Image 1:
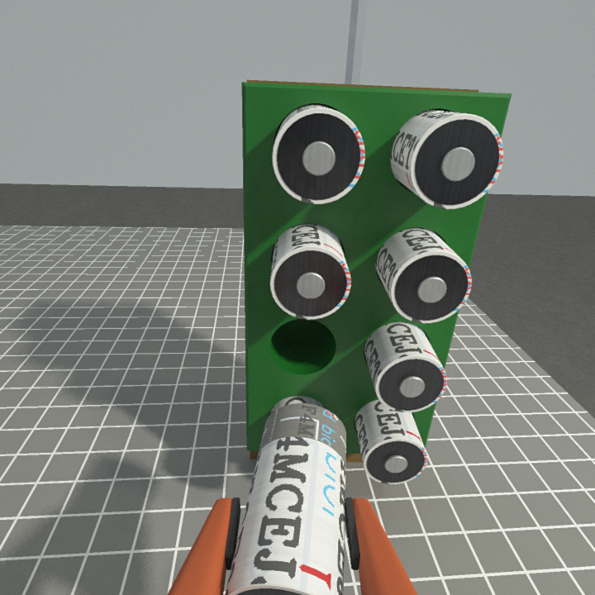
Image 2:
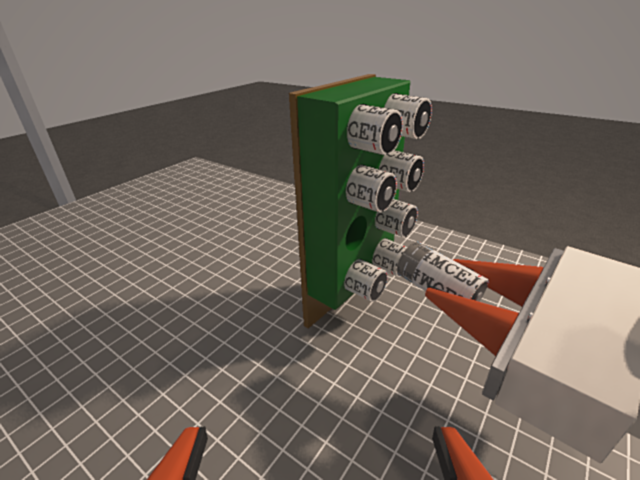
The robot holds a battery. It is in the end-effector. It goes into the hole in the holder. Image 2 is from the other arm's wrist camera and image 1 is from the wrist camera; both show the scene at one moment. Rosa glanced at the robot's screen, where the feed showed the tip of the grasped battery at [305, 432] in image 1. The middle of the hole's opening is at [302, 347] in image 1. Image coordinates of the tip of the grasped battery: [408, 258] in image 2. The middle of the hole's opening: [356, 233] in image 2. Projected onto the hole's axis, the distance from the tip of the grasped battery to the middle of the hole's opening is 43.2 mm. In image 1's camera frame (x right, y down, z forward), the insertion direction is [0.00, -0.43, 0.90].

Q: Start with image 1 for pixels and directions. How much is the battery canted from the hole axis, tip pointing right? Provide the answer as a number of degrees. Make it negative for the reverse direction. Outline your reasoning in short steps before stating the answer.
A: Tip at [305, 432]
30 mm back along its center line: [293, 525]
If it were straight, that would be at [308, 520]
The difference has a component of 15.5 px left
At about 3.93 px/mm, that's 15.5 / 3.93 = 3.9 mm
Its rear end leans asin(3.9 / 30) = 7° that way, so its tip points right
Final answer: 7
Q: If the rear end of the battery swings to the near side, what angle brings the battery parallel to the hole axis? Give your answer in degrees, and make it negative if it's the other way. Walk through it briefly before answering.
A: If it were straight, the battery would be seen about 45° from end-on
It's seen about 49° from end-on
Its rear end leans 49 - 45 = 4° to the far side, so its tip points to the near side
Final answer: 4
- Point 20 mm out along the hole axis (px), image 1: [304, 378]
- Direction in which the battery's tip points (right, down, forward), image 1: [0.13, -0.49, 0.86]
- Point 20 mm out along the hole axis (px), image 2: [379, 242]
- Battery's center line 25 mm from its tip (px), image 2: [440, 277]
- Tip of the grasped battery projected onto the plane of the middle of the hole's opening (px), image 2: [356, 237]
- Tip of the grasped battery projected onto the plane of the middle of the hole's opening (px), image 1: [302, 354]
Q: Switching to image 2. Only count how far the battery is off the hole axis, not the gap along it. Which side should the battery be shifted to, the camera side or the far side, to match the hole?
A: The camera side, 2.0 mm.
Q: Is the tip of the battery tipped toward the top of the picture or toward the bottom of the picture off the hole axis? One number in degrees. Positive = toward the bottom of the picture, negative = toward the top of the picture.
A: -8
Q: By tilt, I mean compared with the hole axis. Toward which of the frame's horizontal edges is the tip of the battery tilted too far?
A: Toward the top edge
